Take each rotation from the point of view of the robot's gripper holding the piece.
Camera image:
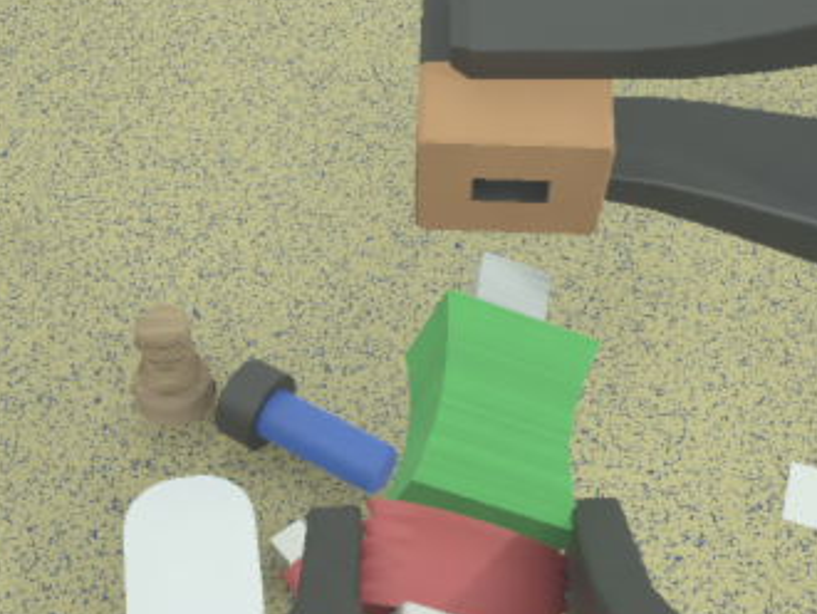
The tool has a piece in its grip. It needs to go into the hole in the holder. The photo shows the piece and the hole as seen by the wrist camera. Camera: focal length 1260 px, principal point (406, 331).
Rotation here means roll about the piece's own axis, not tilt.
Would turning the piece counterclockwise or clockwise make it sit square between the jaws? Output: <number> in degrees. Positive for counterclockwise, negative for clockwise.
20
